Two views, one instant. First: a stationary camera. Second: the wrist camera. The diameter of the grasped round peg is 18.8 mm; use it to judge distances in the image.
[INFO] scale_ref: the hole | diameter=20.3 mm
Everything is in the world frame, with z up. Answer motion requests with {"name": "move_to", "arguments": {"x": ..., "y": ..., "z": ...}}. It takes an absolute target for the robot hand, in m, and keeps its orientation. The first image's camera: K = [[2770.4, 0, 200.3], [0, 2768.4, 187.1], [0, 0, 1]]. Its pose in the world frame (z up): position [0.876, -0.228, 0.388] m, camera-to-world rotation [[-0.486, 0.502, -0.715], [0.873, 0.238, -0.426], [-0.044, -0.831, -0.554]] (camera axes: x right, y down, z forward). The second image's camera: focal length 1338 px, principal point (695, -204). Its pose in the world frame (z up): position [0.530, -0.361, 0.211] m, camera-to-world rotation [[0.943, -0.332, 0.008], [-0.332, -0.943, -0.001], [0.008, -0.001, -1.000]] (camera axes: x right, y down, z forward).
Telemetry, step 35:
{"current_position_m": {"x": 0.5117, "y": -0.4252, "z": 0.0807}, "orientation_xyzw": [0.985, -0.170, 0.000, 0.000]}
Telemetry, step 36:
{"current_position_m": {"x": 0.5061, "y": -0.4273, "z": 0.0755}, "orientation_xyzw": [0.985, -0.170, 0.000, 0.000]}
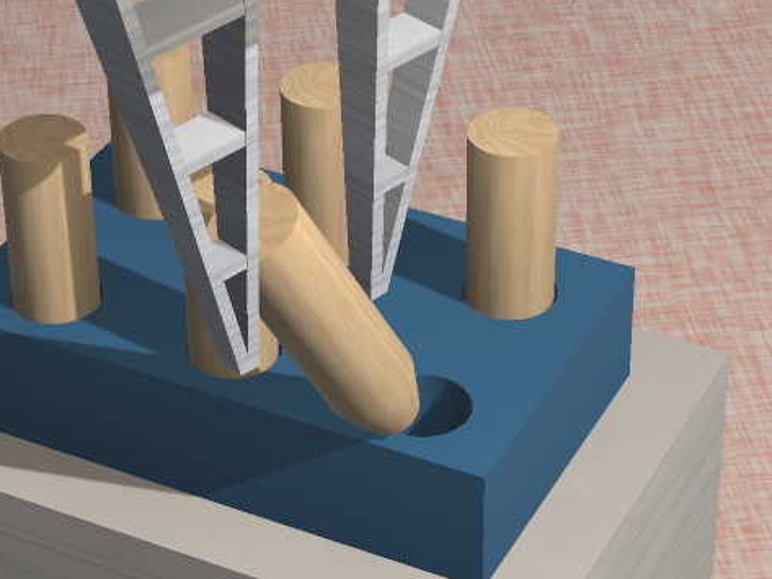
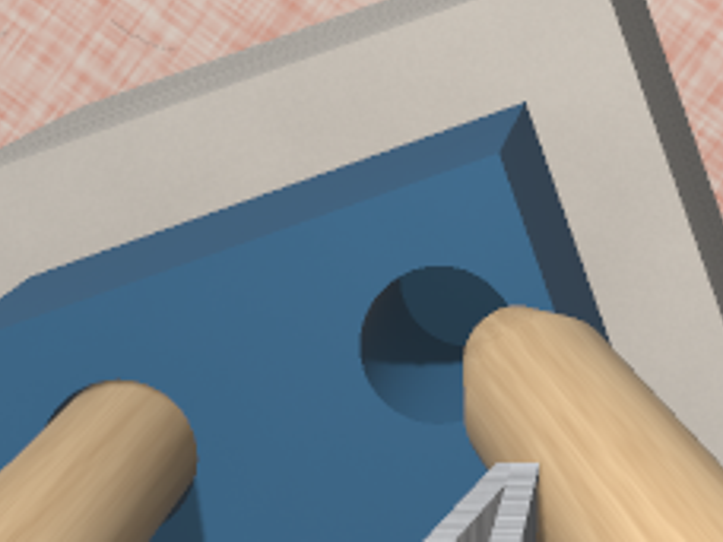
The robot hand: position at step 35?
{"x": 0.5117, "y": -0.4252, "z": 0.0807}
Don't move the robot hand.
{"name": "move_to", "arguments": {"x": 0.5061, "y": -0.4273, "z": 0.0755}}
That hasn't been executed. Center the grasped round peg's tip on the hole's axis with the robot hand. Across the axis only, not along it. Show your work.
Now at {"x": 0.5061, "y": -0.4273, "z": 0.0755}
Move by {"x": -0.0092, "y": 0.0021, "z": 0.0000}
x: 0.5061 - 0.0092 = 0.4969
y: -0.4273 + 0.0021 = -0.4252
z: 0.0755 + 0.0000 = 0.0755
Answer: {"name": "move_to", "arguments": {"x": 0.4969, "y": -0.4252, "z": 0.0755}}
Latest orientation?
[0.985, -0.170, 0.000, 0.000]
